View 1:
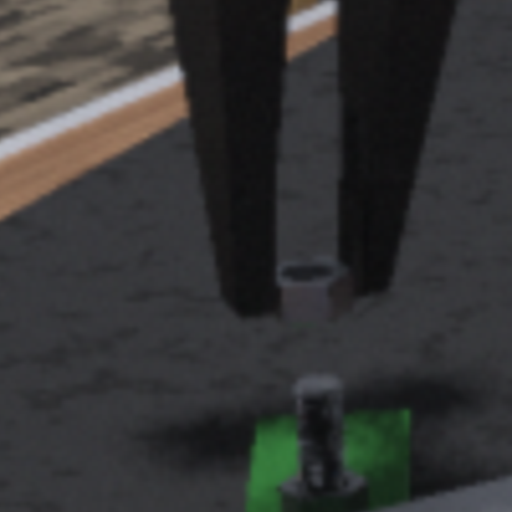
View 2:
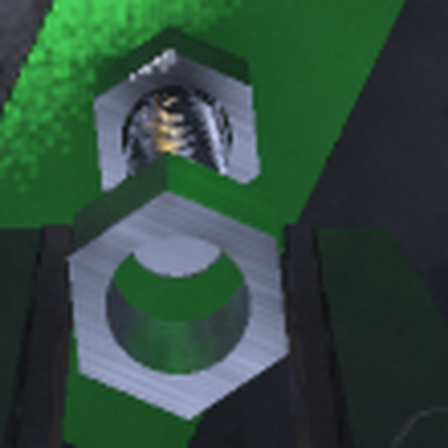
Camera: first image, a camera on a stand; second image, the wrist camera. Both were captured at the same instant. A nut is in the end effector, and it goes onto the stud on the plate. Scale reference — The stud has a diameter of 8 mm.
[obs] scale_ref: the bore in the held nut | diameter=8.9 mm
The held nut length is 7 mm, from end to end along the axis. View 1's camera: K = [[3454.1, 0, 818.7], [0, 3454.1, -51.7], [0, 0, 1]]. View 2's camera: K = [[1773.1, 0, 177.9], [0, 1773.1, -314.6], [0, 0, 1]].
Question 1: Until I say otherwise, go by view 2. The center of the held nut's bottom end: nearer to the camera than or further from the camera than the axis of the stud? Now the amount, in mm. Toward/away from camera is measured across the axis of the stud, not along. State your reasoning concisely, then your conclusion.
View 2: leading end at (178, 257), stud at (176, 228)
View 1: leading end at (308, 312), stud at (318, 382)
Let g be the gap along the axis, d the offset away from view 2's camera, and s the offset to the right in view 2
s ≈ 0.1 mm
In view 2 it looks 1.8 mm out along the axis: 0.4 g + 0.92 d = 1.8
In view 1 it looks 11.6 mm out along the axis: 0.94 g - 0.31 d + 0.13 s = 11.6
Solving: g = 11.3 mm, d = -3.0 mm
Answer: Nearer, 3.0 mm
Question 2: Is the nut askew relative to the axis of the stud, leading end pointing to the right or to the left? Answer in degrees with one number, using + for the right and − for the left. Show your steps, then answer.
Leading end at (178, 257)
10 mm back along its center line: (178, 330)
If it were straight, that would be at (178, 330)
The difference has a component of 0.0 px to the right
At about 16.84 px/mm, that's 0.0 / 16.84 = 0.0 mm
Its rear end leans asin(0.0 / 10) = 0° that way
Answer: 0
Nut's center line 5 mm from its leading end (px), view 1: (306, 282)
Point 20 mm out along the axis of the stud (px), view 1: (312, 266)
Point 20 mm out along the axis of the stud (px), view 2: (176, 367)
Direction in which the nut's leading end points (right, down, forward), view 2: [0.00, -0.12, 0.99]
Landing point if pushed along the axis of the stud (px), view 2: (178, 188)
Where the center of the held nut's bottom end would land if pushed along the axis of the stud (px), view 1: (311, 377)
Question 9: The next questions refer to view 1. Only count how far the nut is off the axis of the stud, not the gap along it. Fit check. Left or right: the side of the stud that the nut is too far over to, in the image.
Left
